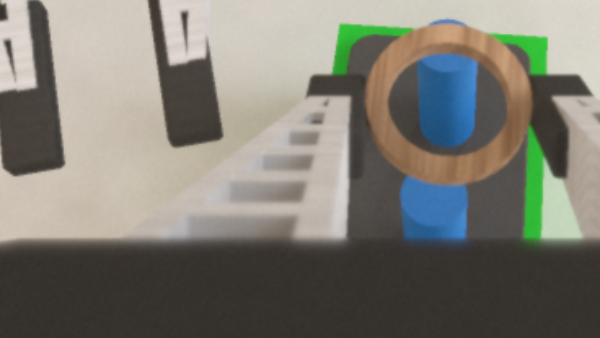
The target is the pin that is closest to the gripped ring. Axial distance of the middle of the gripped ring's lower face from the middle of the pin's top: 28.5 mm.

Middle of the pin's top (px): (433, 194)
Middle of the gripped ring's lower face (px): (447, 108)
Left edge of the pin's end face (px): (400, 195)
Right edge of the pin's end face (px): (467, 194)
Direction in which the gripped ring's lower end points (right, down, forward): [0.00, 0.45, 0.89]
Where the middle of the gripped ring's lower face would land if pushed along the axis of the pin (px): (447, 180)

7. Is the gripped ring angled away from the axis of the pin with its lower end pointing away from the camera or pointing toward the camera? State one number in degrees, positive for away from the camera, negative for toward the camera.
4.7

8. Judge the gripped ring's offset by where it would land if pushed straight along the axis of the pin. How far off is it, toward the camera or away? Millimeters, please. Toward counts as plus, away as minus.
-3 mm

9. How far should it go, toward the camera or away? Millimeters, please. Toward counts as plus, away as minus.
+3 mm
